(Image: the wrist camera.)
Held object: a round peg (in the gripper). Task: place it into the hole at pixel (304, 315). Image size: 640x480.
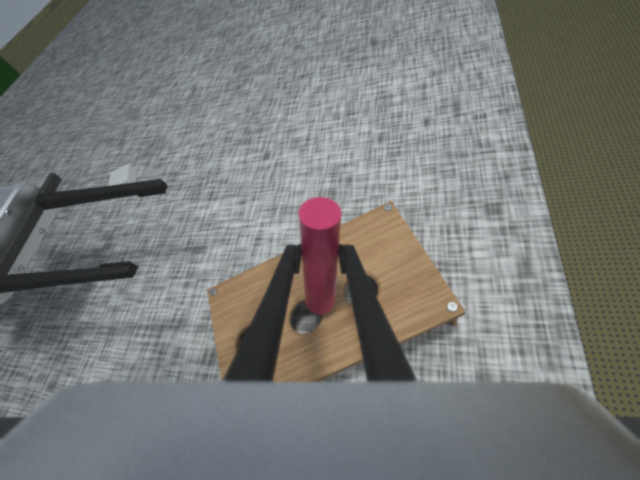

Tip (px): [319, 300]
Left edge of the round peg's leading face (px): [305, 300]
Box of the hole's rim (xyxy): [287, 298, 321, 332]
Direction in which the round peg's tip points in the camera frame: [0.00, 0.60, 0.80]
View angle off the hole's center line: 27°
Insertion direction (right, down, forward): [0.29, 0.51, 0.81]
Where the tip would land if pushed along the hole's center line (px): [323, 305]
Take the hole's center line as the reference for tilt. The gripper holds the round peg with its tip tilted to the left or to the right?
The tip is tilted to the left.
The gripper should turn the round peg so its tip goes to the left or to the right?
So the tip goes to the right.
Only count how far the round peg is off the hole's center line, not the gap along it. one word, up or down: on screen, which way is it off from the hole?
up
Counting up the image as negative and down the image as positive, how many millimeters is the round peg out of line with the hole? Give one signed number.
-5.2 mm
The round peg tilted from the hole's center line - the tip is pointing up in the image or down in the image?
Down
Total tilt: 17°
